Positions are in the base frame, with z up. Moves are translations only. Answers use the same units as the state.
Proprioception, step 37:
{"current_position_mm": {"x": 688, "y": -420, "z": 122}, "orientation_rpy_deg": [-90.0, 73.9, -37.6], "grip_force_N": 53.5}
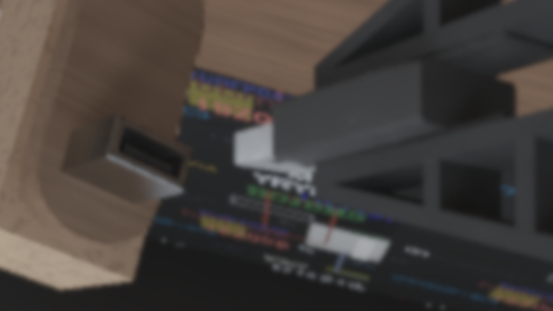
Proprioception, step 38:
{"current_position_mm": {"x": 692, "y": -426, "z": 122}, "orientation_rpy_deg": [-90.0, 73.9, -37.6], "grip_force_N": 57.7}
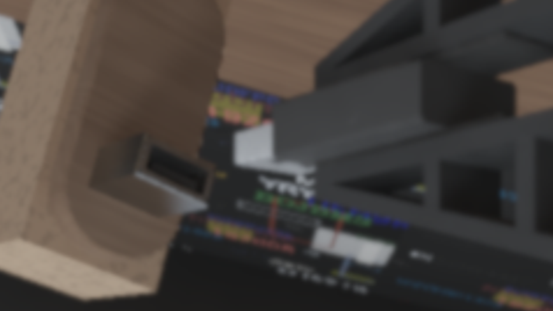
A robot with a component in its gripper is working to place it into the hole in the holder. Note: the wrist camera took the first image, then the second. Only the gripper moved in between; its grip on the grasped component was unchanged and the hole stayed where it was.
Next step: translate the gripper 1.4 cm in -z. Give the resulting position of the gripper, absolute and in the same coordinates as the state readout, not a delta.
{"x": 692, "y": -426, "z": 108}

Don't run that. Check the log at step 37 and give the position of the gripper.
{"x": 688, "y": -420, "z": 122}

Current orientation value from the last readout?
[-90.0, 73.9, -37.6]
